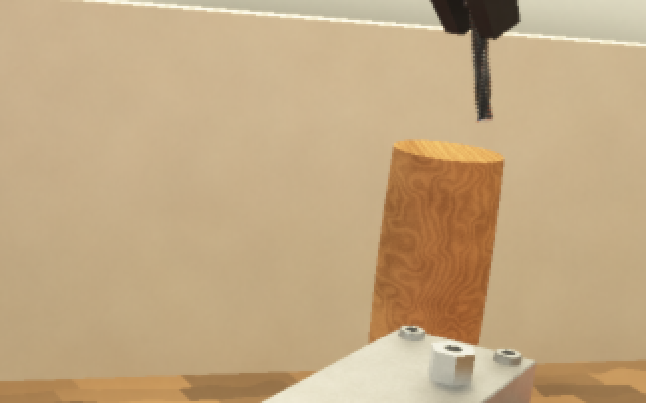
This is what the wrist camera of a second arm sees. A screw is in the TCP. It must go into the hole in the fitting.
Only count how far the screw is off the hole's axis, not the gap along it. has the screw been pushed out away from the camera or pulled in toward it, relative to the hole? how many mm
pushed out away from the camera, 5.4 mm
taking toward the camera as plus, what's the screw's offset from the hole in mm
-5.4 mm
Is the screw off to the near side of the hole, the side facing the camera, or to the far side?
far
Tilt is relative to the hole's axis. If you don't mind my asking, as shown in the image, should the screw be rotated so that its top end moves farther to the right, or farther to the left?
Its top end should move 12° farther to the right.
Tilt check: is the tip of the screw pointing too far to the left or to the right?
right
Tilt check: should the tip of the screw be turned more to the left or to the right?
left
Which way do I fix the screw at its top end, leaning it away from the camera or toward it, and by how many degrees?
Toward the camera, 12°
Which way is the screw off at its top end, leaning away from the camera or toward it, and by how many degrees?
Away from the camera, 12°
